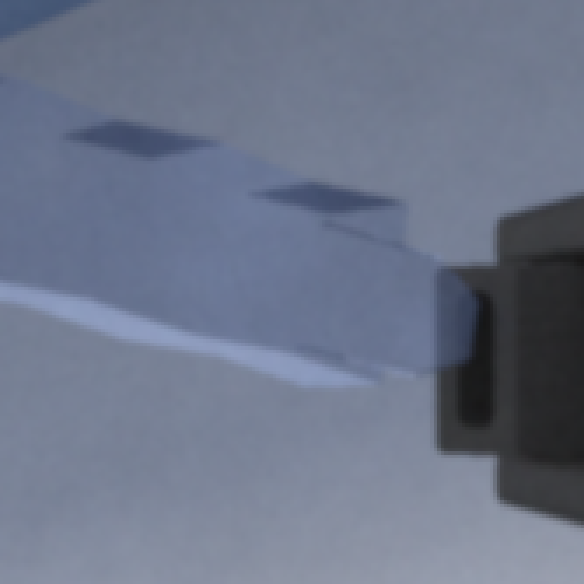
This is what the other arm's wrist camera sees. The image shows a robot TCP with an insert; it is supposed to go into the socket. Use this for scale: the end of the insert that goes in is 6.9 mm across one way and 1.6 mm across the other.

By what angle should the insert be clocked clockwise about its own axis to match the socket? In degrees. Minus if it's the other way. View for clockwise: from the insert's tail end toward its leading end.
1

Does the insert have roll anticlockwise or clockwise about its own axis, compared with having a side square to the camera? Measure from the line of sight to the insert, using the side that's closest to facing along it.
anticlockwise

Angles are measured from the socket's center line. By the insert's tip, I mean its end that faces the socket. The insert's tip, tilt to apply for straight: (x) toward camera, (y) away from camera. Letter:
y

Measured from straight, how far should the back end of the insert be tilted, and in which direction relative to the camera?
6°, toward the camera
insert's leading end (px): (467, 329)
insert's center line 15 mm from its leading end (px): (254, 267)
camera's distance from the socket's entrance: 10.5 cm

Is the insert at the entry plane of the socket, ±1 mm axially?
yes
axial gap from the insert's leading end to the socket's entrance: 1 mm
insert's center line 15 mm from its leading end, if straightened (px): (266, 327)
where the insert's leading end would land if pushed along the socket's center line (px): (474, 329)
